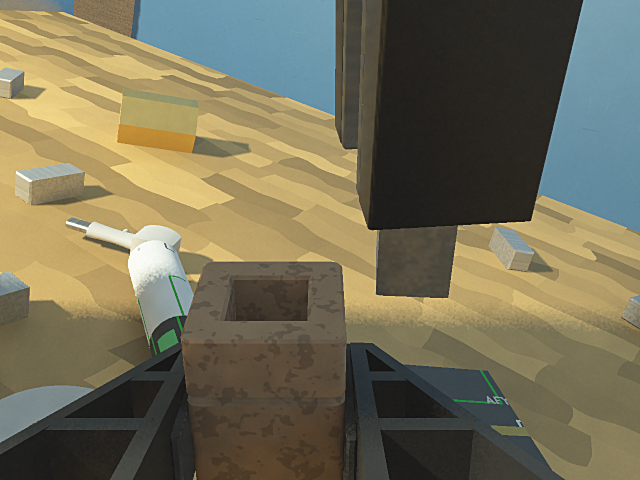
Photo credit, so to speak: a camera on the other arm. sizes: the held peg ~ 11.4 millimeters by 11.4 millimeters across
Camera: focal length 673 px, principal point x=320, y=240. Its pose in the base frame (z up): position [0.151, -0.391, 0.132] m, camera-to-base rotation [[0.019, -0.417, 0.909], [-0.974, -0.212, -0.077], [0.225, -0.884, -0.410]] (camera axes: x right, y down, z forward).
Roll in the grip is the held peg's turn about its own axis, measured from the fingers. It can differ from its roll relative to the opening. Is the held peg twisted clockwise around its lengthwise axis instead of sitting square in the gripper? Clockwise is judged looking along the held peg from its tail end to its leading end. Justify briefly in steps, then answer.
Across its leading end, its midline runs from x=380, y=277 to x=440, y=279
Square in the fingers, that would run from x=380, y=280 to x=439, y=276
So it's rolled about 10° clockwise
Answer: yes

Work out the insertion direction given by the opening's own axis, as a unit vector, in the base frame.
[0.04, -0.22, -0.97]

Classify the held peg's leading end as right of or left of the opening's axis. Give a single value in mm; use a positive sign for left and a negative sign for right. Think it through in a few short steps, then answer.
Leading end at x=410, y=278, opening at x=268, y=296
Gap along the axis ≈ 2.4 mm
Pushed straight in, it lands at x=409, y=290
Its miss has a component of 140.8 px right
Scale that way ≈ 6.06 px/mm
Offset = 140.8 / 6.06 = 23.2 mm
Answer: -23.2

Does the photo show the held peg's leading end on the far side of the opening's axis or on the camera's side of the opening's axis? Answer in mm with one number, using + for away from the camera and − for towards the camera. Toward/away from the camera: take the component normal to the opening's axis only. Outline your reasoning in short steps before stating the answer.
Leading end at x=410, y=278, opening at x=268, y=296
Gap along the axis ≈ 2.4 mm
Pushed straight in, it lands at x=409, y=290
Its miss has a component of 8.6 px away from the camera
Scale that way ≈ 3.16 px/mm
Offset = 8.6 / 3.16 = 2.7 mm
Answer: 2.7

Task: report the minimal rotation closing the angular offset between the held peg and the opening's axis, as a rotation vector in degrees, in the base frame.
[0, 7, -2]

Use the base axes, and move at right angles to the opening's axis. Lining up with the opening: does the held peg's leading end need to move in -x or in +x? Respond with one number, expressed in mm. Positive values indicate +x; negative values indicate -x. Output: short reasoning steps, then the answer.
Move right ≈ -23.2 mm, along [-0.01, -0.97, 0.22]
Move away from the camera ≈ -2.7 mm, along [1.00, -0.01, 0.04]
x: -23.2 × -0.01 + -2.7 × 1.0 = -2.5 mm
Answer: -2.5

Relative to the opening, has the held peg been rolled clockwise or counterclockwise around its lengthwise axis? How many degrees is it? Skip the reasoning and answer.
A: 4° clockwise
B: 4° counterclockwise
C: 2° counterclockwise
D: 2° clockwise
A

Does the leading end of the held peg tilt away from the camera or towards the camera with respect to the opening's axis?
away

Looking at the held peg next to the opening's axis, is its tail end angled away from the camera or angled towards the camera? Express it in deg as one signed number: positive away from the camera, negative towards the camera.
-7

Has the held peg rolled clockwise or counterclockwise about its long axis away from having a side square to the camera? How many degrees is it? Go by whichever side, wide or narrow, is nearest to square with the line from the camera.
5° counterclockwise

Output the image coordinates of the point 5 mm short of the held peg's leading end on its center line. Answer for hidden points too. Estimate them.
x=412, y=253

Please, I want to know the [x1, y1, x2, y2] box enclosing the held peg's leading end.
[380, 259, 442, 298]

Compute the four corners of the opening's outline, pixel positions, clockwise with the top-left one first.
x=233, y=277, x=308, y=277, x=307, y=318, x=223, y=318

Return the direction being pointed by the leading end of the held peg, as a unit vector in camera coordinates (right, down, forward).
[0.00, 0.83, 0.56]

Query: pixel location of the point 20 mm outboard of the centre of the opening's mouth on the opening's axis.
x=263, y=183

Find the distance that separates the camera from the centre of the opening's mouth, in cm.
11.1 cm

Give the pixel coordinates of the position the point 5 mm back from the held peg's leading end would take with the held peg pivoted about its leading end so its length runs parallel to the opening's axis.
x=411, y=251
